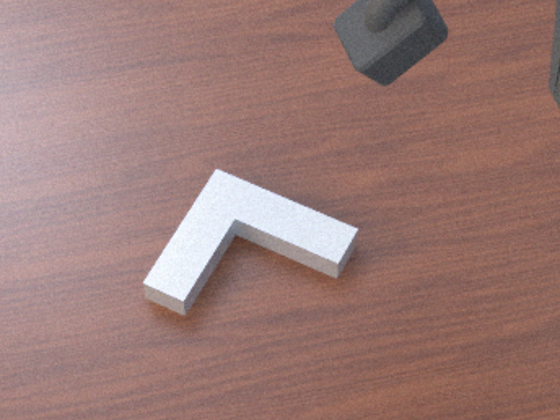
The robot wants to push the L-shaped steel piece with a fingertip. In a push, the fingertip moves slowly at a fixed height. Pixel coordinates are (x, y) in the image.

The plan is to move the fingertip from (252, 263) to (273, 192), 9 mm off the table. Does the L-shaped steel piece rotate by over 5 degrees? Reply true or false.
true
